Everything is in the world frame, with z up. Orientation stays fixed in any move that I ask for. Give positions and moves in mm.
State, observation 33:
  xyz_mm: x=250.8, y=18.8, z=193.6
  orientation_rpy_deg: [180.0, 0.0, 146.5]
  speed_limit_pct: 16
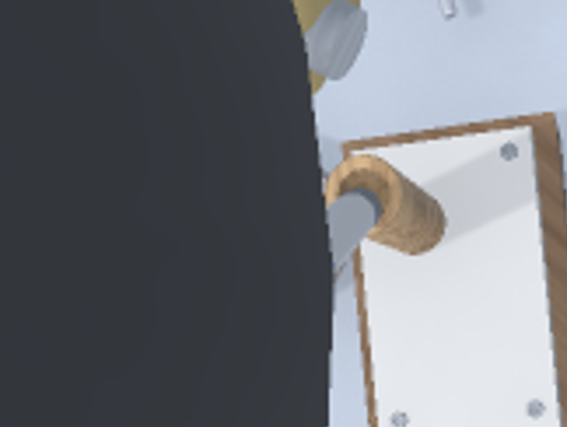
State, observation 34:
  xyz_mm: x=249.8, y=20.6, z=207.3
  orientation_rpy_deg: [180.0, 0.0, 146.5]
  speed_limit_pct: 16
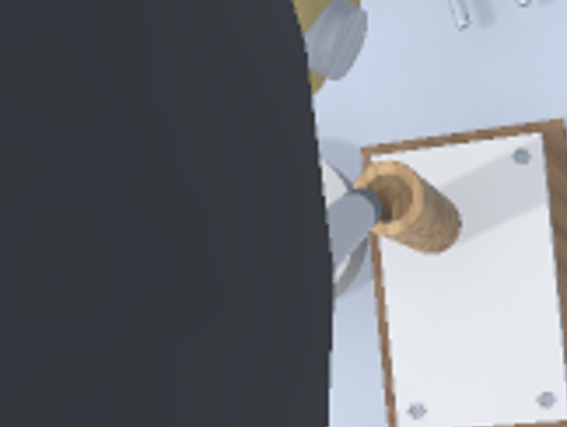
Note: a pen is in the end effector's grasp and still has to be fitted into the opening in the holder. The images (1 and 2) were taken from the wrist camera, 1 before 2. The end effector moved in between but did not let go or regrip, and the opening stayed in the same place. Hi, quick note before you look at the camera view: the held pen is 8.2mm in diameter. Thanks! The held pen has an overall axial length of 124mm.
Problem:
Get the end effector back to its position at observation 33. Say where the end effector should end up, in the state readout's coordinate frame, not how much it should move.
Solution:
x=250.8, y=18.8, z=193.6
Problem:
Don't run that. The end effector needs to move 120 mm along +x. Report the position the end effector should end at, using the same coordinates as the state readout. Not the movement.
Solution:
x=369.8, y=20.6, z=207.3
